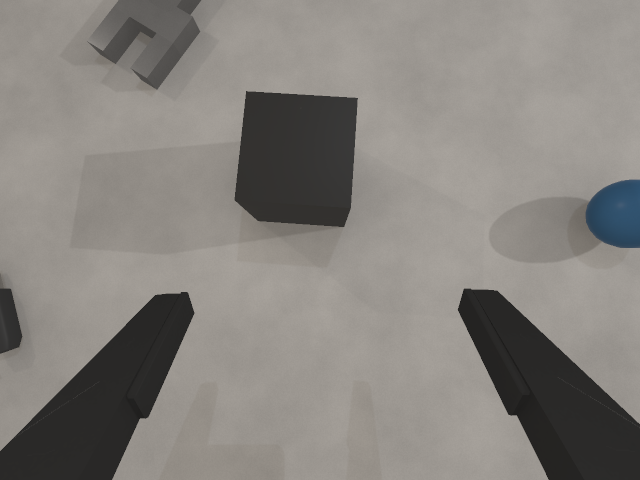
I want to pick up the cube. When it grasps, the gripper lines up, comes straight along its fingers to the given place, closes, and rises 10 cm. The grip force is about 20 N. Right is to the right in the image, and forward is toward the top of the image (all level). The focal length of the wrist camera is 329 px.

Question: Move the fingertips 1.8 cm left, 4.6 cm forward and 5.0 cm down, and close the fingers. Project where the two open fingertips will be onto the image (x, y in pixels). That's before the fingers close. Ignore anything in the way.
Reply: (201, 197) and (372, 194)

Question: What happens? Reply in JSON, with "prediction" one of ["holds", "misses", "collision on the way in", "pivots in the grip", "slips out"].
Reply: {"prediction": "misses"}
